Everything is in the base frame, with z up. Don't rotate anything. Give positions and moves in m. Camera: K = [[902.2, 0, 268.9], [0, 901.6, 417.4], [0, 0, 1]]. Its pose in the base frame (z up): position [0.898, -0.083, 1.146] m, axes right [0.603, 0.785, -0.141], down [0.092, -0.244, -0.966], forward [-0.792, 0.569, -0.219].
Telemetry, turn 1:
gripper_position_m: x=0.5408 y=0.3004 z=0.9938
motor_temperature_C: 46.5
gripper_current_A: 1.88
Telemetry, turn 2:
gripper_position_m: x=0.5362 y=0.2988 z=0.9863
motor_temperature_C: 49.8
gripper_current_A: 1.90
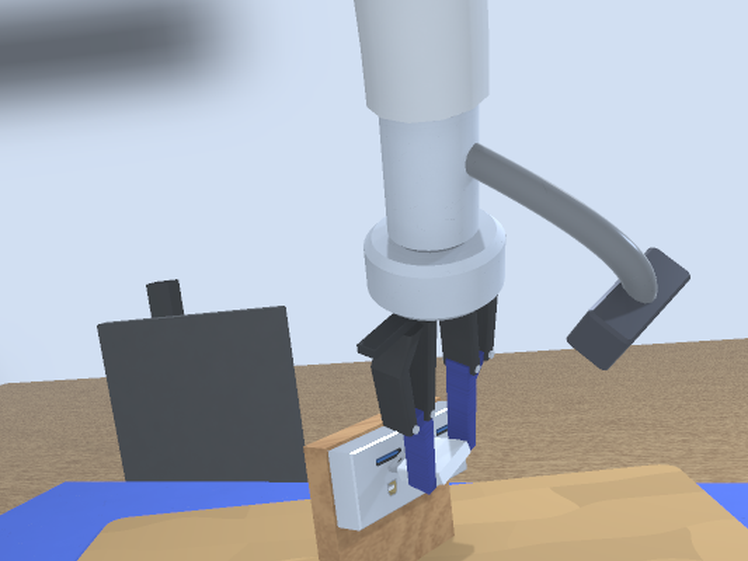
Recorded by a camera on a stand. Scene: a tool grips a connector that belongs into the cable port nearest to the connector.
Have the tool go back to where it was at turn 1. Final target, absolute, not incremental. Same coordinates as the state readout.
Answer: x=0.5408 y=0.3004 z=0.9938
